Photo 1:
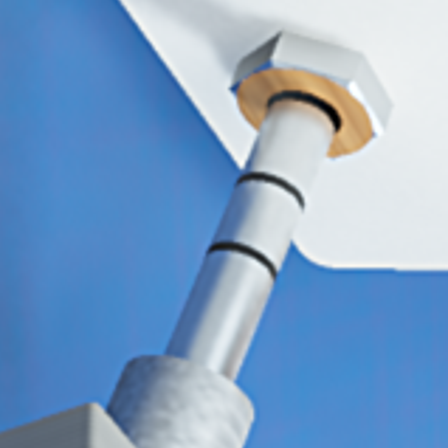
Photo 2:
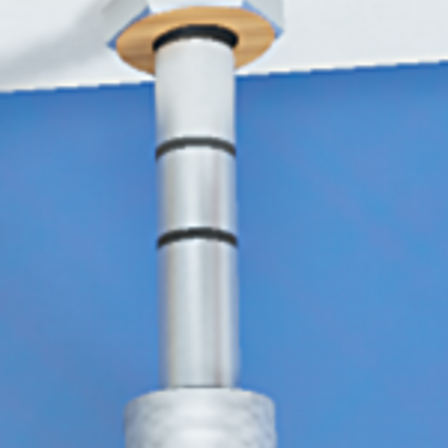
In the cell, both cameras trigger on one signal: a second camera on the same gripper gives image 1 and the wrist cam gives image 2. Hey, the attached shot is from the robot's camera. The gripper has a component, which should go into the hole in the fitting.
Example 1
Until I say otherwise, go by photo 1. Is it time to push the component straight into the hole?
No. Swing the component's back end 2.7° farther from the camera, pivoting on its tip. Then slide it straight in.
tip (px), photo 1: [303, 115]
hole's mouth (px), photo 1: [304, 114]
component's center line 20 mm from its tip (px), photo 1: [228, 296]
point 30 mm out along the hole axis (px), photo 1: [198, 402]
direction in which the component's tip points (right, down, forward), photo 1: [0.37, -0.85, 0.38]
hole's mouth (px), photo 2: [195, 43]
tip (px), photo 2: [193, 46]
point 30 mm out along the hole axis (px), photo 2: [223, 403]
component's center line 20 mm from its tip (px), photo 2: [197, 283]
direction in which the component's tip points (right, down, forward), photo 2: [-0.01, -0.98, 0.20]
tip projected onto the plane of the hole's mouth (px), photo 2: [193, 42]
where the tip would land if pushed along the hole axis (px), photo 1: [304, 113]
